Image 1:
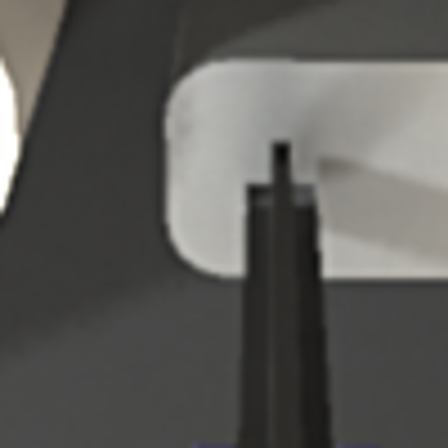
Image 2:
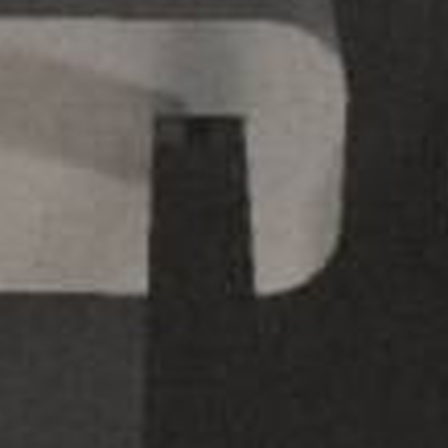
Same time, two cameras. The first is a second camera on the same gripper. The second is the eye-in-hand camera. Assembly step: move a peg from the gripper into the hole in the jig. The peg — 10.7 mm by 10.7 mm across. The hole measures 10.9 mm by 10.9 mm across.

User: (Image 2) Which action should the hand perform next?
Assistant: It's lined up and straight, so guide it straight in.
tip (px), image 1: [282, 194]
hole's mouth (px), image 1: [282, 175]
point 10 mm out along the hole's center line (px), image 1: [282, 207]
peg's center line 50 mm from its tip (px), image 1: [285, 389]
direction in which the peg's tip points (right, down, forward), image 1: [-0.01, -0.46, 0.89]
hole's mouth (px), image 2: [197, 158]
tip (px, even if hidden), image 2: [198, 181]
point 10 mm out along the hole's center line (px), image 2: [198, 198]
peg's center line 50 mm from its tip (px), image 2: [201, 431]
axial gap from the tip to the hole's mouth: 6.0 mm
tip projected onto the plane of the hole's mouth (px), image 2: [198, 157]
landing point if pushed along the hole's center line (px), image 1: [281, 176]
